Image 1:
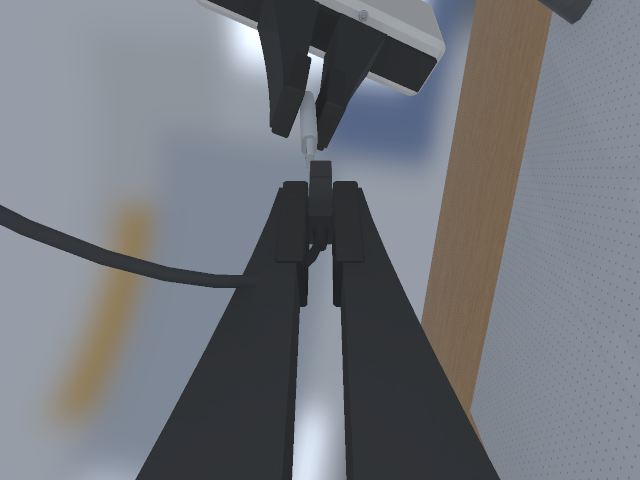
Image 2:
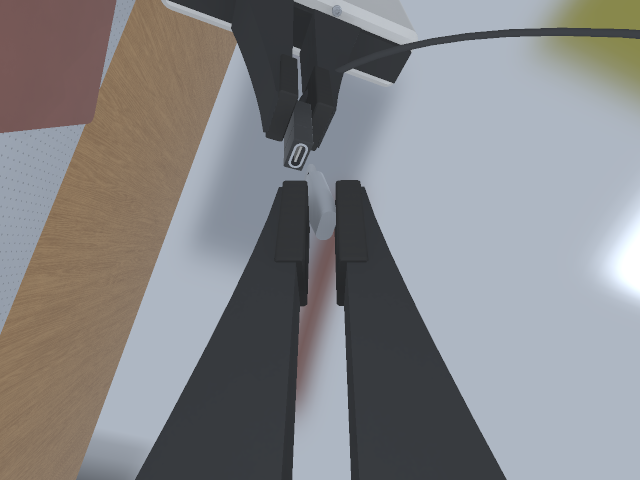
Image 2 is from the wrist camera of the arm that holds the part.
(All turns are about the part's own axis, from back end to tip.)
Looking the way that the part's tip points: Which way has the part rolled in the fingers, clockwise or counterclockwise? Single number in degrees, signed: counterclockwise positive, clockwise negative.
-16
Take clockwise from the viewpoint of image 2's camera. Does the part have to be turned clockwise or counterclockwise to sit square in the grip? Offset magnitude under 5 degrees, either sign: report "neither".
Counterclockwise
